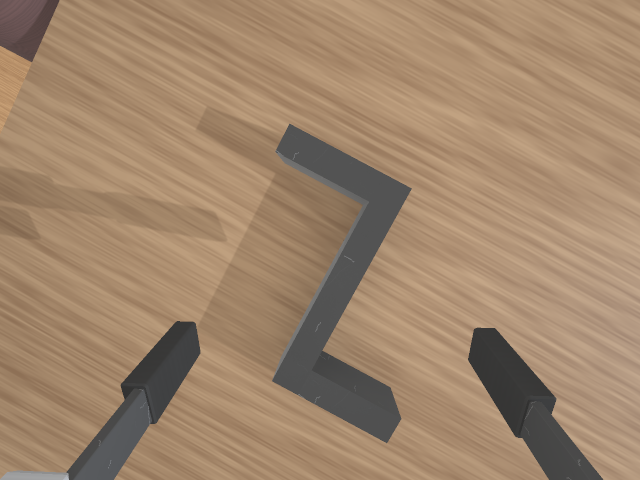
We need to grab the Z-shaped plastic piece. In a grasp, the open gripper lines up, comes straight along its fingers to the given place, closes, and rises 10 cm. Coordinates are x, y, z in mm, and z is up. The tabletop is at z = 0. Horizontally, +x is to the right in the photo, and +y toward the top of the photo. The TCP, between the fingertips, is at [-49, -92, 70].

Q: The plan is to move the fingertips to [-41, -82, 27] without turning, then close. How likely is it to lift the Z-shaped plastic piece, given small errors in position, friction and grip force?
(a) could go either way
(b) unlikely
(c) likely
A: a

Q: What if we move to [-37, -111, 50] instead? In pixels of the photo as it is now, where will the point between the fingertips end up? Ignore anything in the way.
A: [358, 362]

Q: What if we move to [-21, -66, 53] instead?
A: [395, 268]

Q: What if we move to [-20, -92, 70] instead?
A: [405, 342]

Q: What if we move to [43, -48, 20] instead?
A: [503, 225]
